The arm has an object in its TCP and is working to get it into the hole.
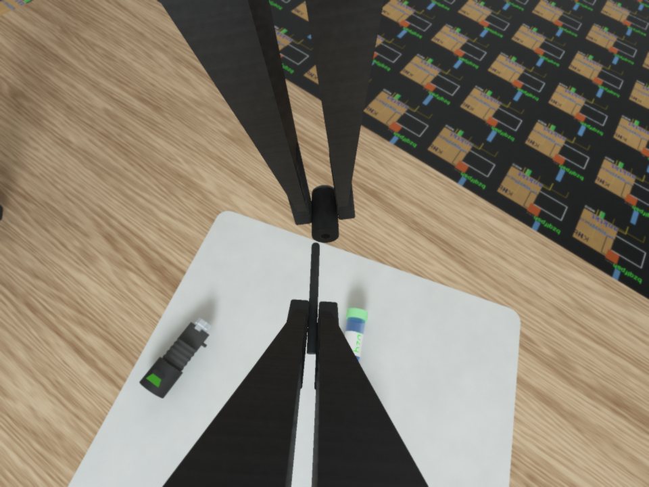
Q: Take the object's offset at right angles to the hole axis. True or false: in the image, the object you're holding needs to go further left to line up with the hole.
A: False
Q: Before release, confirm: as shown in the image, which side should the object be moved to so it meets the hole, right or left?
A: Right
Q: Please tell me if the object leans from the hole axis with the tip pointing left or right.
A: Right
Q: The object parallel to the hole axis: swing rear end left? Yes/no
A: No
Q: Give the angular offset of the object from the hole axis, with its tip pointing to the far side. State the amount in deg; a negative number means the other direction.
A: -1
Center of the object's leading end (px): (315, 242)
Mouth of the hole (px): (325, 236)
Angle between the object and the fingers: 44°
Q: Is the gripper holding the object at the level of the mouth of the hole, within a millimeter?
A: No
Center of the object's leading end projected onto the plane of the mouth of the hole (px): (315, 238)
